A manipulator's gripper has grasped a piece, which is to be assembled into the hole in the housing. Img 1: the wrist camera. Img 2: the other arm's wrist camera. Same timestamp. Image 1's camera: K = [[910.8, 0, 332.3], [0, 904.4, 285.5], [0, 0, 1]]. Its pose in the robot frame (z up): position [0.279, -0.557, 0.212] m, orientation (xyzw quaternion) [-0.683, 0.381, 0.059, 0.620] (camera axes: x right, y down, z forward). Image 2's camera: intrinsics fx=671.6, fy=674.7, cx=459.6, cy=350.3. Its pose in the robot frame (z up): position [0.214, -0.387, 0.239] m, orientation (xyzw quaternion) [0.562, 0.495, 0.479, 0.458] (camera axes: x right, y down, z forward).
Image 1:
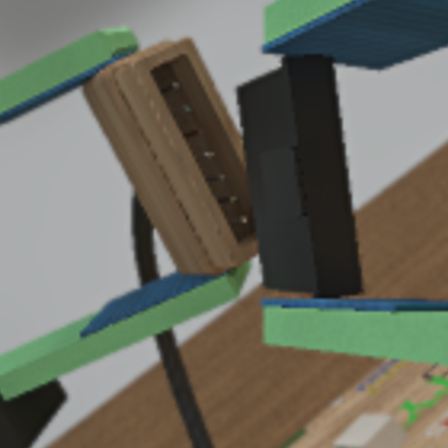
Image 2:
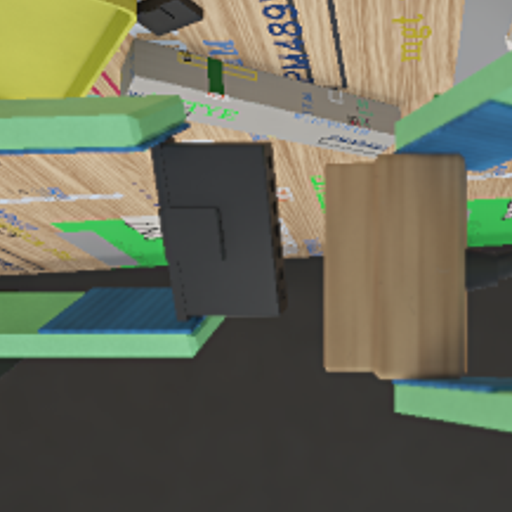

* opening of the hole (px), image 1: (214, 153)
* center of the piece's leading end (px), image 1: (268, 187)
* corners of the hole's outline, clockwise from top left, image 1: (148, 69), (186, 52), (275, 230), (241, 250)
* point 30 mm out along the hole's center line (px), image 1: (298, 128)
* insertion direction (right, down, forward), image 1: [-0.50, -0.01, 0.87]
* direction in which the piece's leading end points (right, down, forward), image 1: [-0.46, -0.03, 0.89]
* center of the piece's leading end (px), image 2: (276, 230)
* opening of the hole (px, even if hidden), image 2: (332, 270)
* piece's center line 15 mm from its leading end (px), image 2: (198, 231)
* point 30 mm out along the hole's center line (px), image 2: (178, 271)
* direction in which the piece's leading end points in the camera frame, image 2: [1.00, 0.00, 0.00]
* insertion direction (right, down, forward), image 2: [1.00, 0.00, -0.05]
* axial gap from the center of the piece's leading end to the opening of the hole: 11.0 mm
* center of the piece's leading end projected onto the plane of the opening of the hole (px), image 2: (333, 230)
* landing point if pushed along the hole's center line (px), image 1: (239, 192)

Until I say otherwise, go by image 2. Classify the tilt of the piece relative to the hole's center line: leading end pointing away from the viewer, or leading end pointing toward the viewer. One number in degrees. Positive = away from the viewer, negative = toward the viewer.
3

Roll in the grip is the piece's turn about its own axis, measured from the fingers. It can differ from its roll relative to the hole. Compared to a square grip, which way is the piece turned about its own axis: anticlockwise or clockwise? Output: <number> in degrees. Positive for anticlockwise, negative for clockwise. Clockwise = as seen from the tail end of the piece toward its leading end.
10

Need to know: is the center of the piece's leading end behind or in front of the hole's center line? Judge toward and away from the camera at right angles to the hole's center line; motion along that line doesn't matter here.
behind

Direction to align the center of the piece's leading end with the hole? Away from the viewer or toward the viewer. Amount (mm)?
toward, 2.1 mm

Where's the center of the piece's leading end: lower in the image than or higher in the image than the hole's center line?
higher

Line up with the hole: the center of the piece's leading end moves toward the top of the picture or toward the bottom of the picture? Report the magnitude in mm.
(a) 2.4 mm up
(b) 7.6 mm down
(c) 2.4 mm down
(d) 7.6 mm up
b

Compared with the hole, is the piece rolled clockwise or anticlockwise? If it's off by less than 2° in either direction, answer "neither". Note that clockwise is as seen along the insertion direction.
clockwise

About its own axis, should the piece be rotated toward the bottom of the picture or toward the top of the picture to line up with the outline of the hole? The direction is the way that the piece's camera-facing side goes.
up
